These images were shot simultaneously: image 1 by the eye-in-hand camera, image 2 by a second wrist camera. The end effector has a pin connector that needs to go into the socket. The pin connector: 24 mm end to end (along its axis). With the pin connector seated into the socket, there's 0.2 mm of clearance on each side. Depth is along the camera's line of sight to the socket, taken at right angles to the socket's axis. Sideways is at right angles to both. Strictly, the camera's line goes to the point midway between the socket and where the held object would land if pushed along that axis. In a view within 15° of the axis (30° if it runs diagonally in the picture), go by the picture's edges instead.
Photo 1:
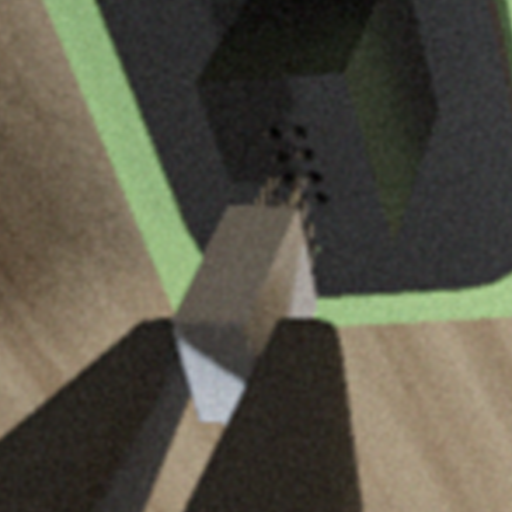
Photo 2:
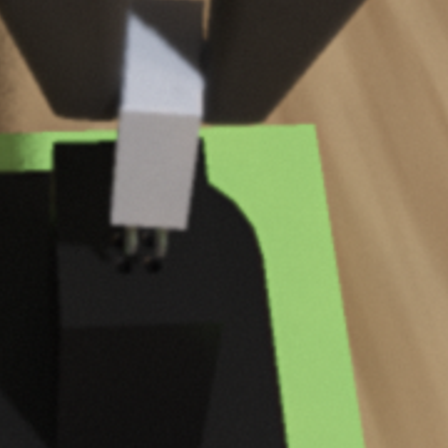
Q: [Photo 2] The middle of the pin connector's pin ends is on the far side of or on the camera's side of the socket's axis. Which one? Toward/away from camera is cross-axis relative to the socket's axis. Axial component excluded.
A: camera's side

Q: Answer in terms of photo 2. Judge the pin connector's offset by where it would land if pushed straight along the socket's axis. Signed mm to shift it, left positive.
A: 0.8 mm

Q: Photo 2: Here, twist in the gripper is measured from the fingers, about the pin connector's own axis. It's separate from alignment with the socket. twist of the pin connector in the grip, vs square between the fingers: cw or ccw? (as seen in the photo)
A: cw

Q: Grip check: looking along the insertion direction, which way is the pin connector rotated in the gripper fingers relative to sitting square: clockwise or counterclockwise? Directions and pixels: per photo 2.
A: Clockwise

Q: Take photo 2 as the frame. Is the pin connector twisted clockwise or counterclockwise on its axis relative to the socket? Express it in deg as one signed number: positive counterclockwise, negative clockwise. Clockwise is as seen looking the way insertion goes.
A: -6.8

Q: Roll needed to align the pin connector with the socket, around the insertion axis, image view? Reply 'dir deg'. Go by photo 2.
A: ccw 6.8
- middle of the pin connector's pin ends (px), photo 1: [293, 215]
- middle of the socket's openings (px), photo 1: [297, 166]
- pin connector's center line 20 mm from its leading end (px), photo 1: [234, 346]
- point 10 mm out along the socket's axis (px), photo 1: [270, 224]
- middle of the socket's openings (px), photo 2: [135, 228]
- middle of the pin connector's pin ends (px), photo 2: [146, 212]
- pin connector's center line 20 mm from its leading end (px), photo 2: [161, 79]
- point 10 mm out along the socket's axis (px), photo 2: [141, 168]
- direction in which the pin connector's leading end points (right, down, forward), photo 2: [-0.05, 0.61, 0.79]
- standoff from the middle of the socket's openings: 5.8 mm
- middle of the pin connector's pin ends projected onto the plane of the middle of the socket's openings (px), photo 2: [142, 246]
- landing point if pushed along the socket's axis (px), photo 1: [308, 182]

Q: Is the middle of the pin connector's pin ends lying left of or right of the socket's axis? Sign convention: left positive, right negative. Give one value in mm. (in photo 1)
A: -1.5

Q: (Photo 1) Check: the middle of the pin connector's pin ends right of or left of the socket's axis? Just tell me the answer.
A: right
